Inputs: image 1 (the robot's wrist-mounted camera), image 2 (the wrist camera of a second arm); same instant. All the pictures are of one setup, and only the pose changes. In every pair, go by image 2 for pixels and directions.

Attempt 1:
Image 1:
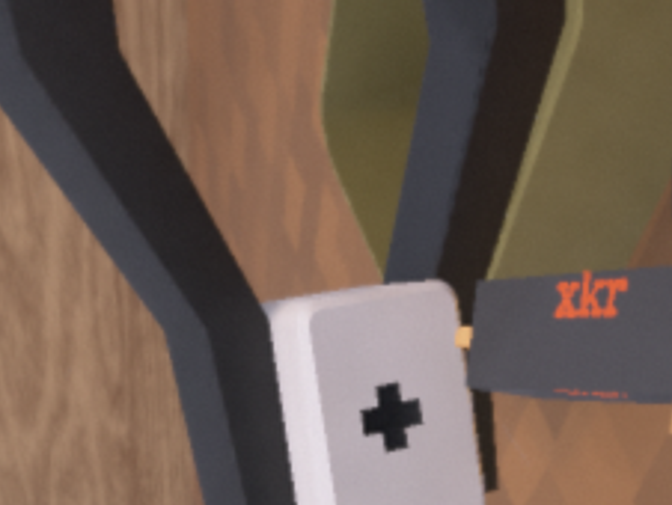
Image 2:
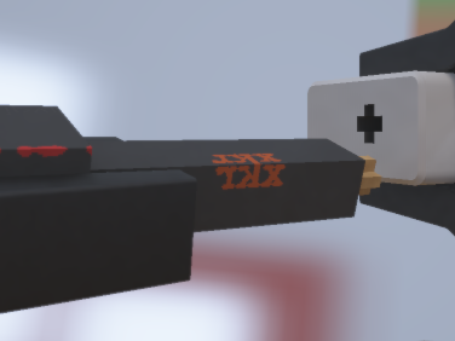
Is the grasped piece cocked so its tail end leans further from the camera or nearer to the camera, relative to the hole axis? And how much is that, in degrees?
0°

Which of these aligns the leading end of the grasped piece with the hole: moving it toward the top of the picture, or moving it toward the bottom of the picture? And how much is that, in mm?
8.9 mm up

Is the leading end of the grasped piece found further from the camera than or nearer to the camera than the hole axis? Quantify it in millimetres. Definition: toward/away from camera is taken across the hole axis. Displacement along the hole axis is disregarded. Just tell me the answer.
6.2 mm nearer

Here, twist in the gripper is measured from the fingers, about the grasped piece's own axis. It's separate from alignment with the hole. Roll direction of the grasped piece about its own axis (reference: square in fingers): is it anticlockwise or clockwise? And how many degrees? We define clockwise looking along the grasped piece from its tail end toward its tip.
9° clockwise

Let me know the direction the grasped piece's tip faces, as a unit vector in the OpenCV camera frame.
[0.84, 0.00, 0.55]

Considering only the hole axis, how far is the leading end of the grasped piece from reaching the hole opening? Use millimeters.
5.4 mm

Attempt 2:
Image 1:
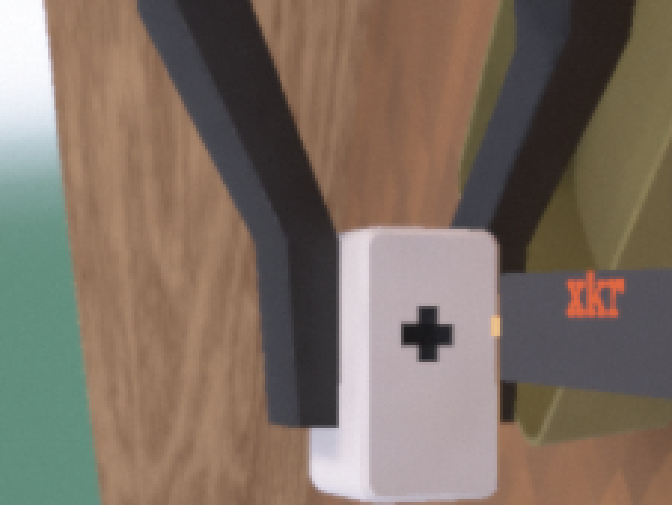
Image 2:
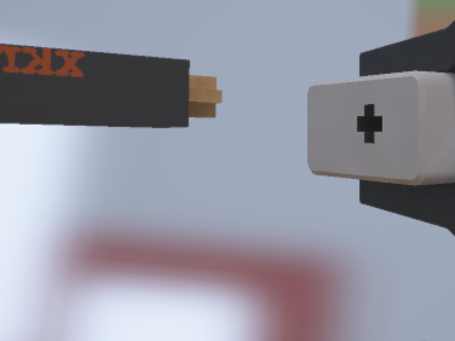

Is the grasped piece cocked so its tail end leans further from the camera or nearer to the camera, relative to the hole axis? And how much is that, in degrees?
2° further

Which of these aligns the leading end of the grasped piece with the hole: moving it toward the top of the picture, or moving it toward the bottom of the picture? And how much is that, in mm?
3.9 mm down

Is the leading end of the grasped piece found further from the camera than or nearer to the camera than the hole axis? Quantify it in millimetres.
0.5 mm nearer

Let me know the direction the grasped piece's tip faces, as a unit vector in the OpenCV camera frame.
[0.85, 0.03, 0.52]

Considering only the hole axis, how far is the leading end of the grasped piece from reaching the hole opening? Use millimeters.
31.3 mm

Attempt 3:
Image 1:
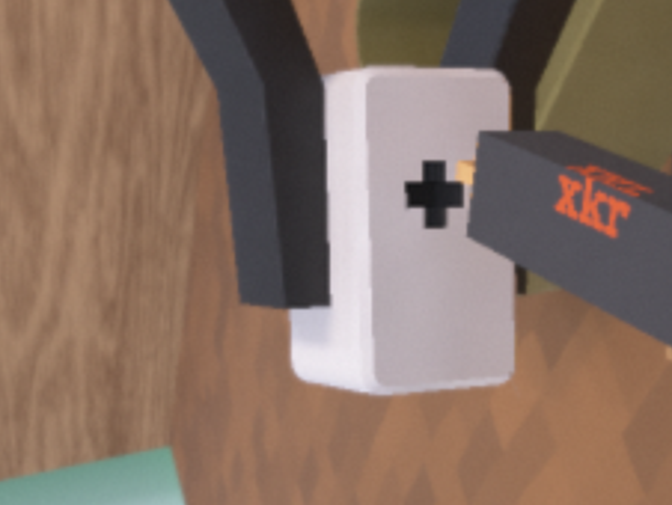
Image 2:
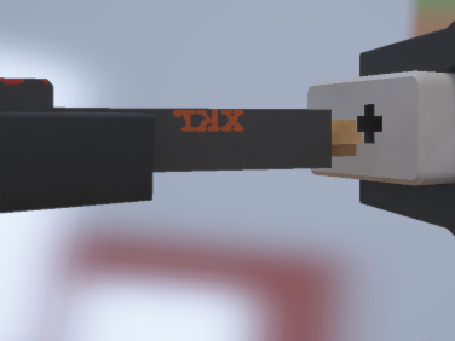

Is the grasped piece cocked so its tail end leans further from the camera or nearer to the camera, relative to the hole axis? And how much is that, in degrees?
16° further

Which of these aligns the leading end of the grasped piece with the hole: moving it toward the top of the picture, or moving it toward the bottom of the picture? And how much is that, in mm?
2.5 mm up

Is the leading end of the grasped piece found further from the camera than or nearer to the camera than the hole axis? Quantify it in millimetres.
2.5 mm nearer

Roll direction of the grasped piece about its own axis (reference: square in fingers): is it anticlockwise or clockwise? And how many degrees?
3° anticlockwise

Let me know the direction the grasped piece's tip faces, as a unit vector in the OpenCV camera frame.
[0.95, 0.00, 0.30]

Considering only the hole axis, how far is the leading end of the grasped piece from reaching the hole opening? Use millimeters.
5.5 mm
